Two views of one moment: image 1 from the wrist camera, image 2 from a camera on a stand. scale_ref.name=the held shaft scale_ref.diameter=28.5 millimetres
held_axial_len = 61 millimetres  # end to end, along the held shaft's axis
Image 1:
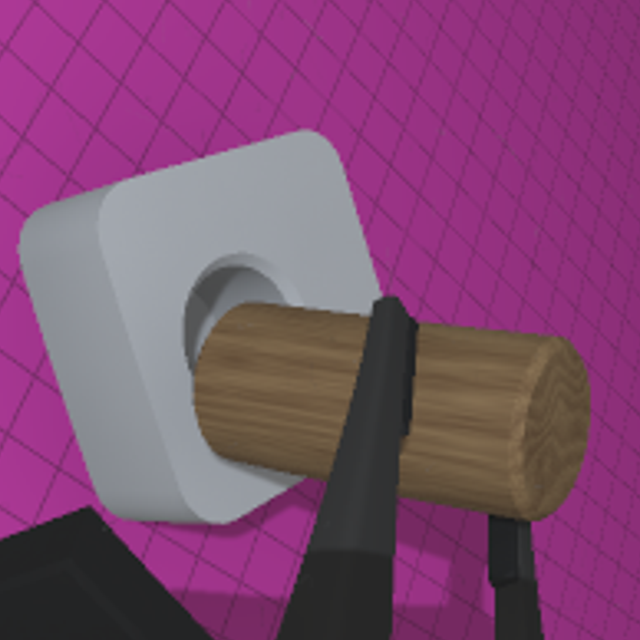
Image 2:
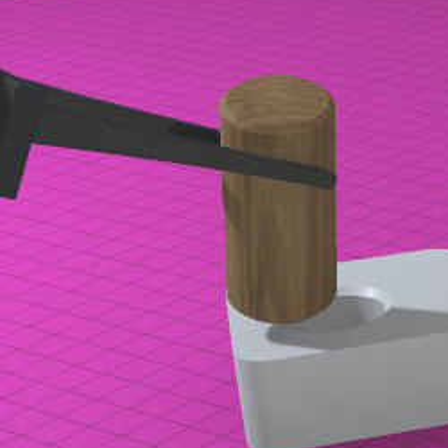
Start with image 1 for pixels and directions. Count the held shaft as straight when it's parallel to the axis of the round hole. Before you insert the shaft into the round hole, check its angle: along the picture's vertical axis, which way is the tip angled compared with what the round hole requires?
Up
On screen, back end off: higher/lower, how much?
Lower, 13°
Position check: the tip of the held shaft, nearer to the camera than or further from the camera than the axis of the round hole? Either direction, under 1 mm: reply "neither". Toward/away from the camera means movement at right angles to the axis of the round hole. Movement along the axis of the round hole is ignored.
nearer
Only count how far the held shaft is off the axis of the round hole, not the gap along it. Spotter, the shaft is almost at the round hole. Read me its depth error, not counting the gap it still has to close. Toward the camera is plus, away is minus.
+11 mm
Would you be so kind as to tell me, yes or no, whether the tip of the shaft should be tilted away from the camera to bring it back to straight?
Yes
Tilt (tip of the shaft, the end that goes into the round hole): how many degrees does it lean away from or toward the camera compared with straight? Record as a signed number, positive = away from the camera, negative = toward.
-9°
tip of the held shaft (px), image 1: [240, 380]
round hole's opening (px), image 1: [250, 338]
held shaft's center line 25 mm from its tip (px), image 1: [359, 400]
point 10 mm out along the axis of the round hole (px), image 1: [287, 333]
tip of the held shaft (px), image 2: [282, 295]
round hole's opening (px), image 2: [331, 308]
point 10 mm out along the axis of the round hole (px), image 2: [326, 274]
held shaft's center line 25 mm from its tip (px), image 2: [280, 217]
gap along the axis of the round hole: 8 mm
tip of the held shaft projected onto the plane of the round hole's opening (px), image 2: [286, 322]
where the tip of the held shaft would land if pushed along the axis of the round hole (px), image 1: [211, 383]
